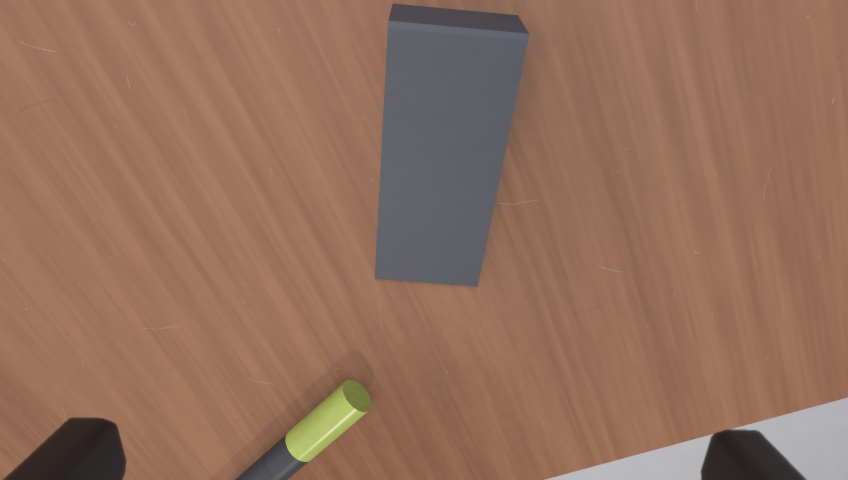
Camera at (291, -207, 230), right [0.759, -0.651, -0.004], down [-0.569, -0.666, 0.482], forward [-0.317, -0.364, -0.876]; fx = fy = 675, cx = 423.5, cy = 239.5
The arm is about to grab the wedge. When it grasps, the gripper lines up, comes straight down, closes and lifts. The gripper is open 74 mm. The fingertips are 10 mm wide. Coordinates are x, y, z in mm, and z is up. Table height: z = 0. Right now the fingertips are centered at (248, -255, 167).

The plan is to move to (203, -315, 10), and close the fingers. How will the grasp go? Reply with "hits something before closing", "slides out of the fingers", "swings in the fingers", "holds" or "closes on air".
closes on air

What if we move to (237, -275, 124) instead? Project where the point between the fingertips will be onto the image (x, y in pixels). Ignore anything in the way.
(442, 364)

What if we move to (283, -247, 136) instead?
(564, 149)
